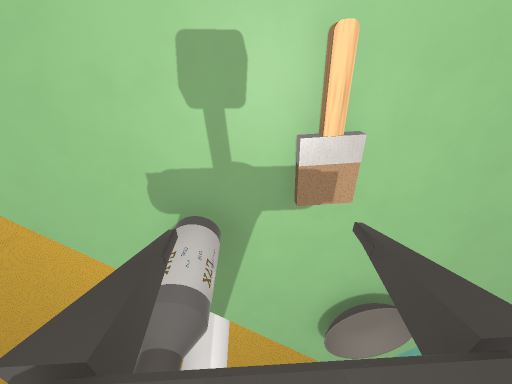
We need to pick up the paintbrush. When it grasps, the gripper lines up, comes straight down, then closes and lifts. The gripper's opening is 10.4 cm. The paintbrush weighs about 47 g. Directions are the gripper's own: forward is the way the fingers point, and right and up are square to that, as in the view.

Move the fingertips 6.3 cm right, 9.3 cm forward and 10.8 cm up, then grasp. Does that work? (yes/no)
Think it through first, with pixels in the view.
Open fingertips: (272, 29) and (411, 29)
Their height above the table: 0.3 cm
Way in: clear.
The fingers overlap it by 0.9 cm from their tips.
Width at the pads: 1.7 cm
Once gripped, the pads press on it head-on.
Weight: about 47 g
Center of mass: (329, 146), 8.7 cm horizontally from the middle of where it's gripped
The pads can hold that.
Answer: yes
